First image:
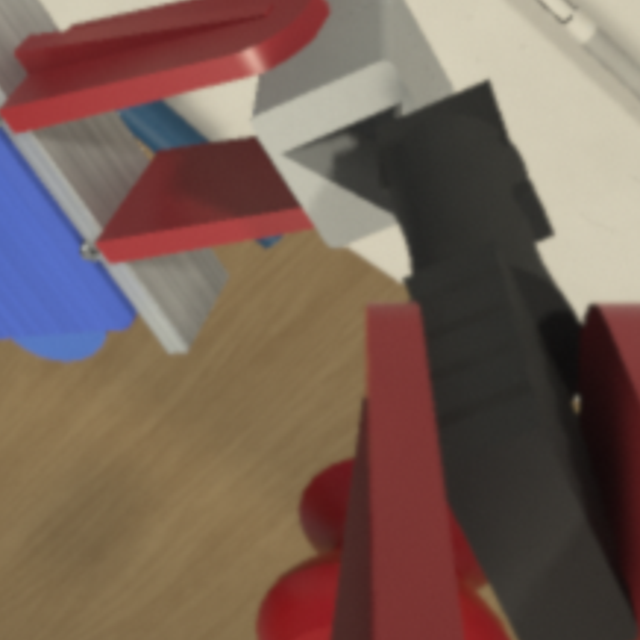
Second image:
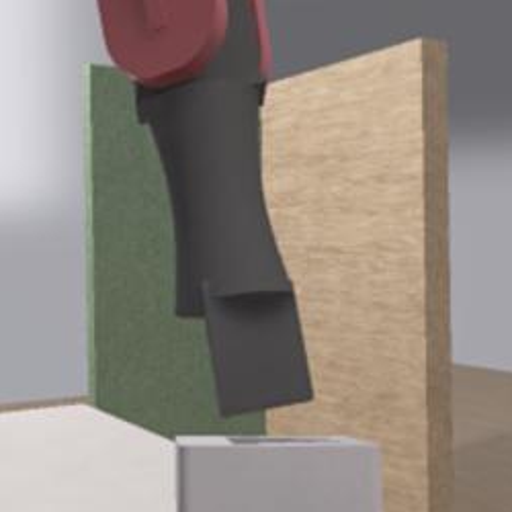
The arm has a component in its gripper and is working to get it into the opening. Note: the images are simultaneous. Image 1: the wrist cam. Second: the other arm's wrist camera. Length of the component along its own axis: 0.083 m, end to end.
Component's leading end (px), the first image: (445, 131)
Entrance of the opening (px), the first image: (358, 158)
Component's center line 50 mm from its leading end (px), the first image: (488, 325)
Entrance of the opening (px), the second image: (269, 440)
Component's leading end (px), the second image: (252, 410)
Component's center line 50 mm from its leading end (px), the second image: (205, 130)
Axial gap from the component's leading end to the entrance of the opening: 4.0 mm
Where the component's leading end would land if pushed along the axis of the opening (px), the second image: (252, 435)
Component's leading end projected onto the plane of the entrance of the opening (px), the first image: (444, 116)
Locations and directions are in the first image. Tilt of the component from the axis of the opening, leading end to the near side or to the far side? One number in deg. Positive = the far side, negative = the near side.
10
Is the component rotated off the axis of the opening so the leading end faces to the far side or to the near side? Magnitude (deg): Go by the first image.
Far side, 10°
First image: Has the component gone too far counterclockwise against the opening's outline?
No
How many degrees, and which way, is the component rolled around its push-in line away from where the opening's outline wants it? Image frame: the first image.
3° clockwise.
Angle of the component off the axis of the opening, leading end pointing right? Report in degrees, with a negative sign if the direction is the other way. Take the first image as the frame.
-2
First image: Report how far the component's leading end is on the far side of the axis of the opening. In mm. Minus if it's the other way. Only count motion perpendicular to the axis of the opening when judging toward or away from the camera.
-6.9
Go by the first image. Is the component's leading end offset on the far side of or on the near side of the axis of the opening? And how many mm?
Near side, 6.9 mm
